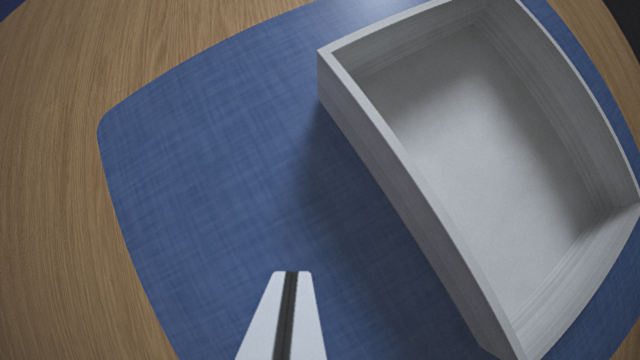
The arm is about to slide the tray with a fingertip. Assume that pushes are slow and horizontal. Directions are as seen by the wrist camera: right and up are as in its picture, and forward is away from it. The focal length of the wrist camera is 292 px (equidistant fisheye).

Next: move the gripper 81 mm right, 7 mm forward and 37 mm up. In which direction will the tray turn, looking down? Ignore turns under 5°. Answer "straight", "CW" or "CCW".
straight
